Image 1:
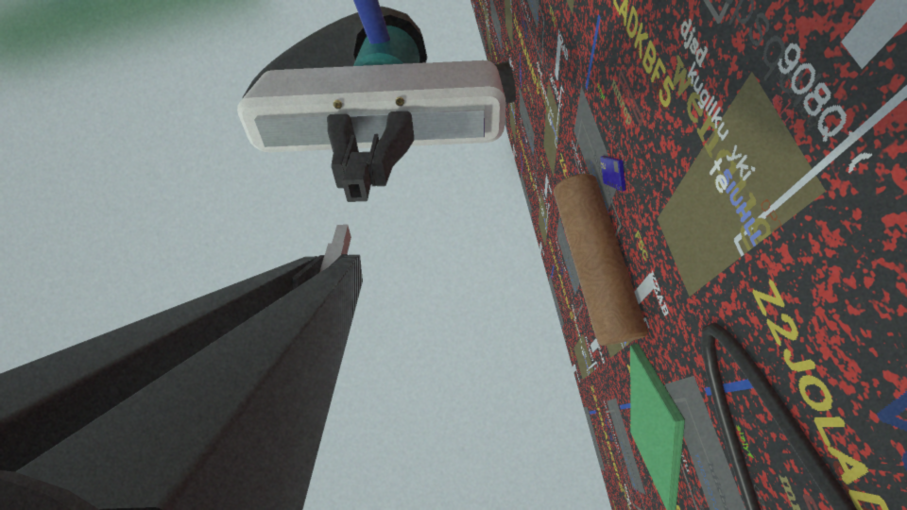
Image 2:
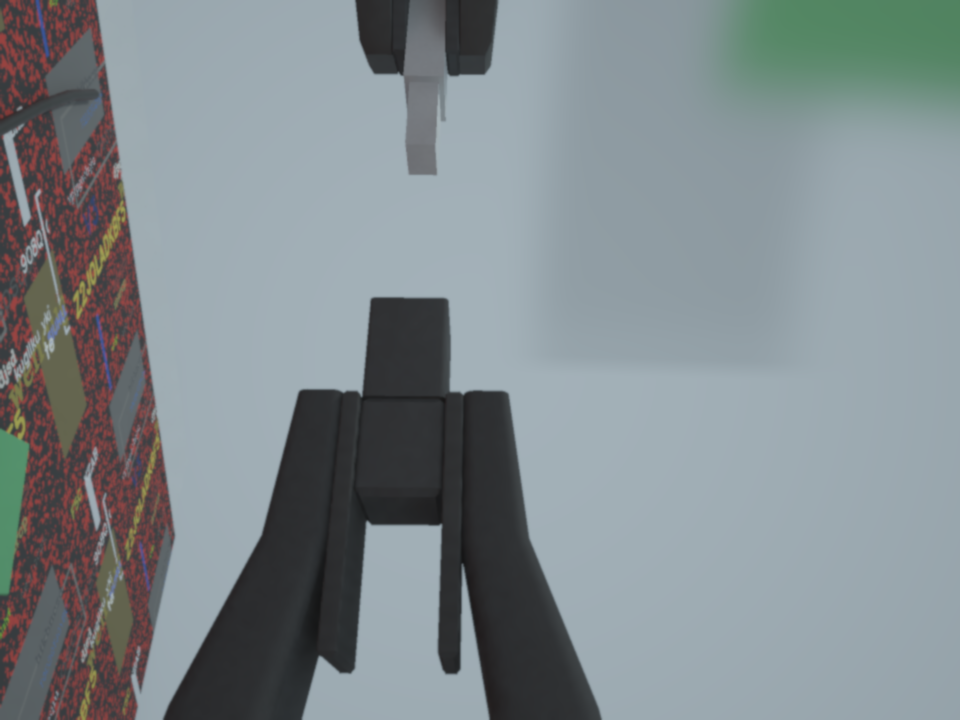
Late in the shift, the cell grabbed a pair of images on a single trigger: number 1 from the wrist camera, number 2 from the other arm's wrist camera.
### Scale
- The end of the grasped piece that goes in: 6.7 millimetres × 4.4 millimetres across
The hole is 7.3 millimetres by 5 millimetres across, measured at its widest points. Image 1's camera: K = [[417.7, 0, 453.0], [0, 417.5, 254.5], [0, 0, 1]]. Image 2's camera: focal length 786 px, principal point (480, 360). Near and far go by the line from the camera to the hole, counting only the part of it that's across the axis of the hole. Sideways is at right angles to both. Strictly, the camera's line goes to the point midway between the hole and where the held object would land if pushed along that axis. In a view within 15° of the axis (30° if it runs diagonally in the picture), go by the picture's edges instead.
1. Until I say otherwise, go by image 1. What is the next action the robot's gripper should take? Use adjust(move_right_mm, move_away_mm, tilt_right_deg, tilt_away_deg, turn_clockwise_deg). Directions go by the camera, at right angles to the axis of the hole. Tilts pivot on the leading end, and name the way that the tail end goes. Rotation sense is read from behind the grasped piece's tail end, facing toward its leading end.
adjust(0.0, 0.0, 0, 0, 0)
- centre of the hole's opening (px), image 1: (354, 191)
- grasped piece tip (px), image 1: (344, 230)
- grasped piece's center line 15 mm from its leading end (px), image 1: (337, 256)
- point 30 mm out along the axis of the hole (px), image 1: (343, 234)
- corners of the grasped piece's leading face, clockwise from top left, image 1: (337, 224), (348, 224), (351, 236), (340, 237)
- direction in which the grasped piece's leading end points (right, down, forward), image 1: [-0.02, -0.69, 0.73]
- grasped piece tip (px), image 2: (421, 160)
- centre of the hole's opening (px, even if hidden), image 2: (412, 322)
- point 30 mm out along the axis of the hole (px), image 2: (422, 149)
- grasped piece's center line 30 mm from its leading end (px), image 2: (429, 22)
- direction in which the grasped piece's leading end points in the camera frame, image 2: [-0.01, 0.88, -0.48]
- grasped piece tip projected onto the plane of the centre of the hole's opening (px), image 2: (412, 322)
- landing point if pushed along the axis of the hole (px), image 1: (354, 191)
